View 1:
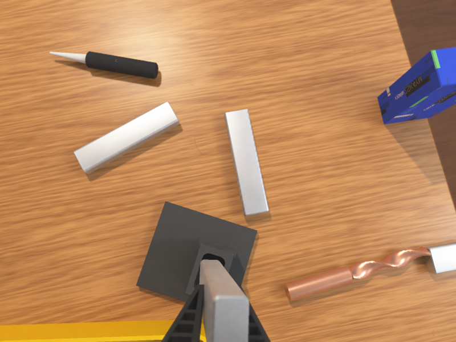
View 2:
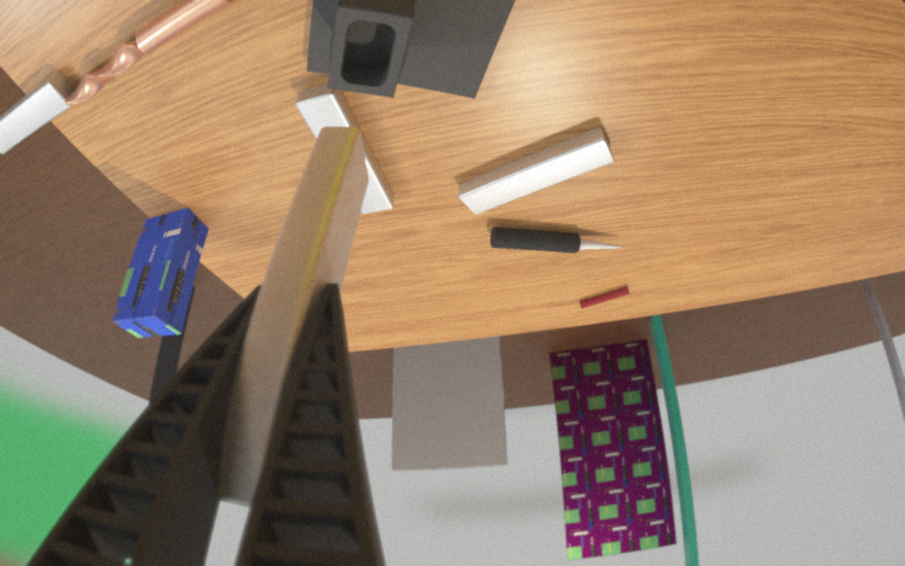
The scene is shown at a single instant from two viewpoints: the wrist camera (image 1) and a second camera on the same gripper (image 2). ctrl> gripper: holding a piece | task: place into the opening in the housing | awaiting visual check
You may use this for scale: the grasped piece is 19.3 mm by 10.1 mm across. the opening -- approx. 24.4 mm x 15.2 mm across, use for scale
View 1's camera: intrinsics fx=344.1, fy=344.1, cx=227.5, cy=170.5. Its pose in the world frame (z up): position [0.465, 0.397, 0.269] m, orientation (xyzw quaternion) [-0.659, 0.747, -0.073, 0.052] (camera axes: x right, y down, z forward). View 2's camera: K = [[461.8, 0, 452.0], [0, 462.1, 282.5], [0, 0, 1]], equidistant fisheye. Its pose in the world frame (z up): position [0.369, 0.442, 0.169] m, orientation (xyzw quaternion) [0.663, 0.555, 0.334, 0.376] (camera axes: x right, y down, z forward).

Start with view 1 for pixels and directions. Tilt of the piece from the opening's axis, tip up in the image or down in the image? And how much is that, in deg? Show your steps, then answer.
Tip at (209, 279)
50 mm back along its center line: (218, 303)
If it were straight, that would be at (204, 297)
The difference has a component of 6.6 px down in the image
At about 2.88 px/mm, that's 6.6 / 2.88 = 2.3 mm
Its back end leans asin(2.3 / 50) = 3° that way, so its tip points up in the image
So: 3° up
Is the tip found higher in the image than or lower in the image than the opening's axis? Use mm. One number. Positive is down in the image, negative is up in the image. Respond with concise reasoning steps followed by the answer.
Tip at (209, 279), opening at (209, 274)
Gap along the axis ≈ 42.6 mm
Pushed straight in, it lands at (211, 270)
Its miss has a component of 3.9 px up in the image
Scale that way ≈ 1.65 px/mm
Offset = 3.9 / 1.65 = 2.4 mm
So: -2.4
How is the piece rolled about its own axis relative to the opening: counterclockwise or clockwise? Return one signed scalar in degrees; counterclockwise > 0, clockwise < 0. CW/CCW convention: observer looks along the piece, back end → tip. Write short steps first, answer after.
Across its tip, its midline runs from (200, 279) to (218, 279)
Matched to the opening, that would run from (201, 276) to (217, 281)
So it's rolled about 15° counterclockwise
So: +15
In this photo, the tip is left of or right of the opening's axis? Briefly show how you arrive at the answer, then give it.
Tip at (209, 279), opening at (209, 274)
Gap along the axis ≈ 42.6 mm
Pushed straight in, it lands at (211, 270)
Its miss has a component of 2.3 px right
Scale that way ≈ 1.59 px/mm
Offset = 2.3 / 1.59 = 1.4 mm
So: Right
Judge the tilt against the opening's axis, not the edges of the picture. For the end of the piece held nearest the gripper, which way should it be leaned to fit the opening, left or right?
left
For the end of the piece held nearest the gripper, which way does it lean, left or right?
right
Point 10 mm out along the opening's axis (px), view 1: (208, 276)
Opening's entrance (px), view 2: (367, 55)
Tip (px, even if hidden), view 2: (346, 154)
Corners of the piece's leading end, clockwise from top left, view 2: (322, 127), (357, 127), (367, 180), (335, 179)
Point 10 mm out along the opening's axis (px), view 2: (363, 72)
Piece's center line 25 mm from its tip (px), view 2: (320, 233)
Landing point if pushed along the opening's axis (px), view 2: (364, 61)
